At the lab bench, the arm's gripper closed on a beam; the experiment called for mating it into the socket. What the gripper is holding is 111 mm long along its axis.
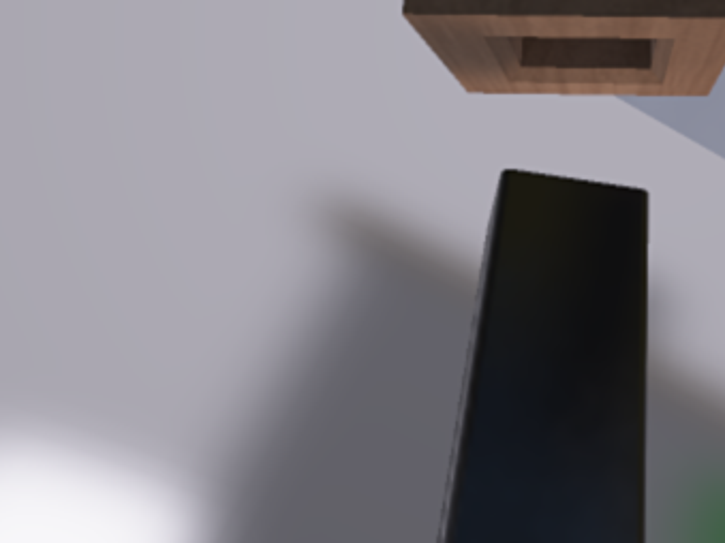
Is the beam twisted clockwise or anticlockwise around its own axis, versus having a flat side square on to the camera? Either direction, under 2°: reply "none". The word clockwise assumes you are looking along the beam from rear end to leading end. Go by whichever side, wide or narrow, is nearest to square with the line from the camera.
clockwise

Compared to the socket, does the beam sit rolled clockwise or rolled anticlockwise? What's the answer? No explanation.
clockwise

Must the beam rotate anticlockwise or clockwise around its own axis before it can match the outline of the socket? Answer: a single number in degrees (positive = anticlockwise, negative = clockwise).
12.9

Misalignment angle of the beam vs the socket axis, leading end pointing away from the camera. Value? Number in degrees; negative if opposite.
21.7

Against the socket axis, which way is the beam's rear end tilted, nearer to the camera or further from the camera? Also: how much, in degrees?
nearer, 21.7°

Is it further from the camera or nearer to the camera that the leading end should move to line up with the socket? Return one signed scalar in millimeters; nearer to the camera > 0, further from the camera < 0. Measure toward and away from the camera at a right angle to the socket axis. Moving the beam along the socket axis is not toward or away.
-1.1

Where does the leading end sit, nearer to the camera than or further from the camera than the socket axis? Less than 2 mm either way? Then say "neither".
neither

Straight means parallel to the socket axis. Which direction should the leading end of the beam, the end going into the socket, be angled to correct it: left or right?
left

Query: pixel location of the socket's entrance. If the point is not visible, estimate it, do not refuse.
(582, 63)

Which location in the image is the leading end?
(564, 211)

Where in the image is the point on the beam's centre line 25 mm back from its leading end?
(539, 487)

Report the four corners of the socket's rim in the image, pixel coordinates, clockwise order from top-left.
(500, 40), (658, 43), (651, 81), (520, 79)

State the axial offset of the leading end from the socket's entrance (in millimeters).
16.6 mm

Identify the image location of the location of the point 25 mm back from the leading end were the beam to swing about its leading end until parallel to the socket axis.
(554, 481)

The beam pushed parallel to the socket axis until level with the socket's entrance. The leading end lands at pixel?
(569, 60)

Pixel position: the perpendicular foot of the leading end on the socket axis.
(578, 212)
